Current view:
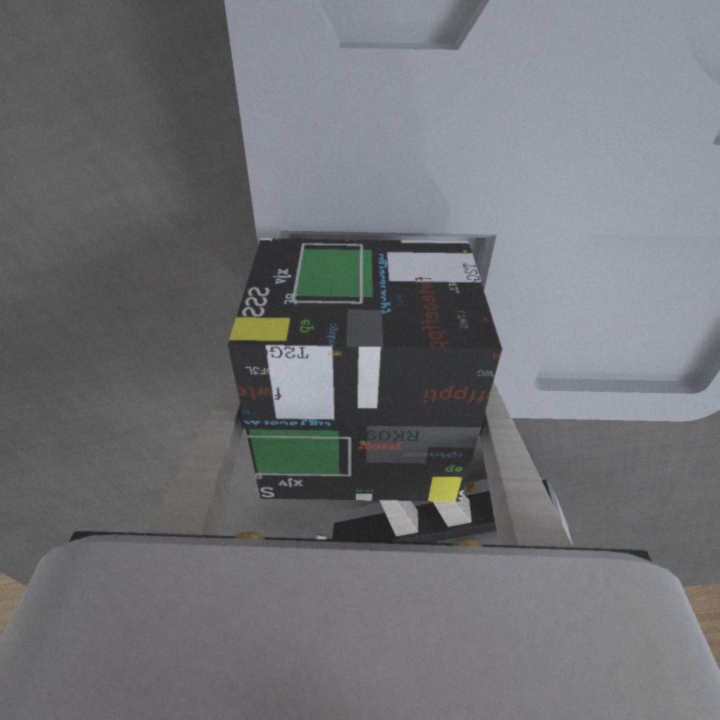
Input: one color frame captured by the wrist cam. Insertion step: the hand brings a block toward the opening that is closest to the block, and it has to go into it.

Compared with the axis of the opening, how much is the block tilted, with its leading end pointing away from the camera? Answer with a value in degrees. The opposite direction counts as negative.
0

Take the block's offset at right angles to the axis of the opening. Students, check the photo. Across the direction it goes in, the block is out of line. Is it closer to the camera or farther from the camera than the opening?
Closer

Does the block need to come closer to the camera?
No.

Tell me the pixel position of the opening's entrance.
(383, 319)

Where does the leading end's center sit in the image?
(362, 322)

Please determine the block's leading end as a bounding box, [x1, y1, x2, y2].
[260, 237, 468, 388]

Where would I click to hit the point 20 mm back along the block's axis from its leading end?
(362, 370)

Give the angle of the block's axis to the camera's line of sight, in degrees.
37

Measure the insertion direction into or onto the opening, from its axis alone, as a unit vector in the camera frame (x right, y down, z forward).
[0.02, -0.68, 0.73]

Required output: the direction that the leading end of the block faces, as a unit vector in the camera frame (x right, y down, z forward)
[0.01, -0.68, 0.74]

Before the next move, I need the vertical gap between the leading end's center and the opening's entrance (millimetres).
9.2

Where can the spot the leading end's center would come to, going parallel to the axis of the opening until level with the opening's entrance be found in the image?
(362, 303)
